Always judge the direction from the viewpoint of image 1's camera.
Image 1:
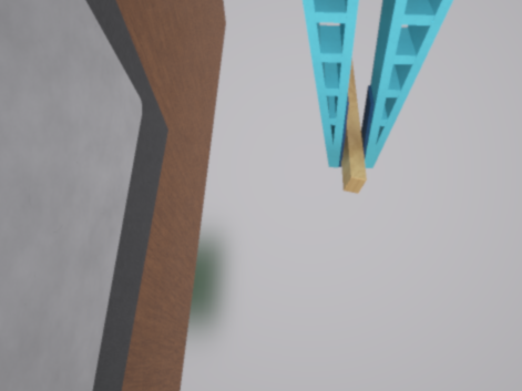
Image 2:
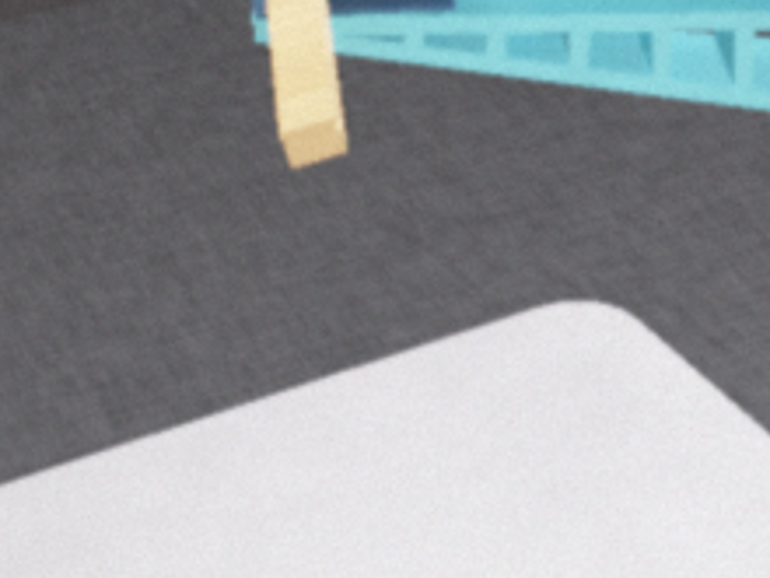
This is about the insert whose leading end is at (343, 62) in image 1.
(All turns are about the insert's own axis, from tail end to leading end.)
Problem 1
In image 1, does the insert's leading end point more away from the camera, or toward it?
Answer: Away

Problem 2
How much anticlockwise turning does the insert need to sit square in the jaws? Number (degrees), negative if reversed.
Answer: 15

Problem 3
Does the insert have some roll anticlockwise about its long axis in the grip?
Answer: No
